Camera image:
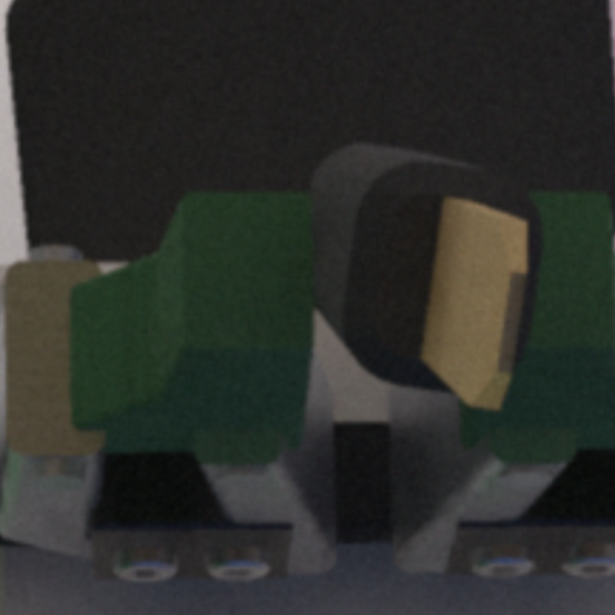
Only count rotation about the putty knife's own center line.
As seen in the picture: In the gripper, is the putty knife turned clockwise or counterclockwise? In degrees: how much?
Clockwise, 8 degrees
